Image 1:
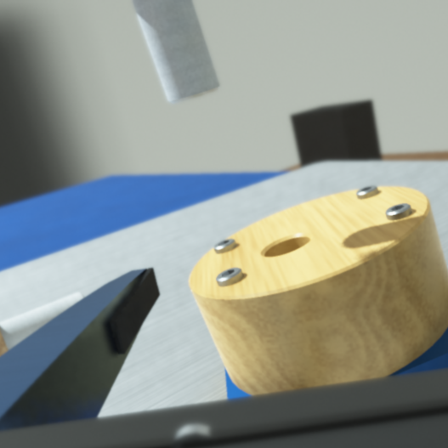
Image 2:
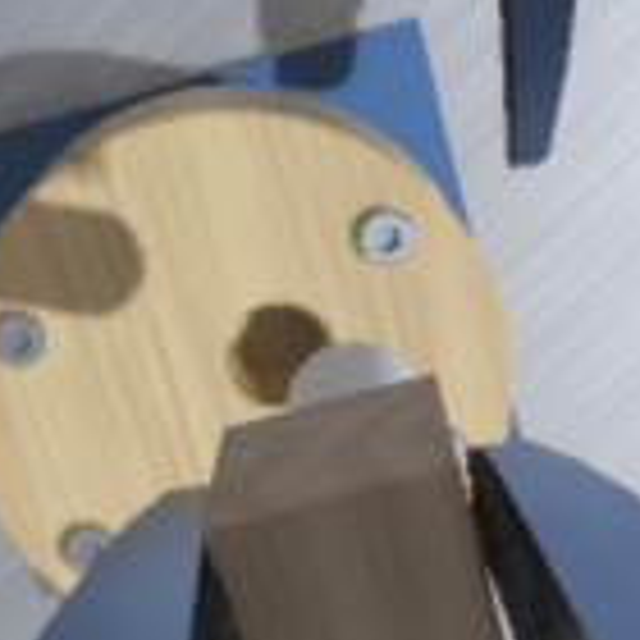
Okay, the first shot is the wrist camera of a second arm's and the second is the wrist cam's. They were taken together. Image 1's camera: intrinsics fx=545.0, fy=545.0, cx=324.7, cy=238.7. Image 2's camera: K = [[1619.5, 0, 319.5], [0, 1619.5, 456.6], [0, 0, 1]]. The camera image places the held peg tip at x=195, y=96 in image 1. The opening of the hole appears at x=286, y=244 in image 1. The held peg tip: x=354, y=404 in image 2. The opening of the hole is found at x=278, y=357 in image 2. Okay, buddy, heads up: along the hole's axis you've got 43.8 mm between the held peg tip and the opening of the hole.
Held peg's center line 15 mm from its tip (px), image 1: x=172, y=30
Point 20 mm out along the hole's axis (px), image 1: x=261, y=175
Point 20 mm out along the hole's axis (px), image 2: x=281, y=404
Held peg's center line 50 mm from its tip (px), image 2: x=361, y=598
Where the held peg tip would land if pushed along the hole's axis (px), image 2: x=332, y=301
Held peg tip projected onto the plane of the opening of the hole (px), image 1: x=259, y=261
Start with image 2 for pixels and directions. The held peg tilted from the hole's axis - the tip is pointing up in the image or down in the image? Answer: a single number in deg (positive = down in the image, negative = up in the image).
2
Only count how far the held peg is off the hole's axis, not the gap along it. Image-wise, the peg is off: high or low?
High
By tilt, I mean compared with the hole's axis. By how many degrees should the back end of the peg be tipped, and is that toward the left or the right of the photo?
3°, toward the right.
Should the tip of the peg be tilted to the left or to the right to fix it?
The tip should be tilted to the left.
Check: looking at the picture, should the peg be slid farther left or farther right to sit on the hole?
Farther left
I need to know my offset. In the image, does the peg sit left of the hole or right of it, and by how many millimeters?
Right of it, 6.6 mm
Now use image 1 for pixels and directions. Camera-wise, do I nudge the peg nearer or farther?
farther
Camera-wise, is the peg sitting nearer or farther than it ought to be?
nearer
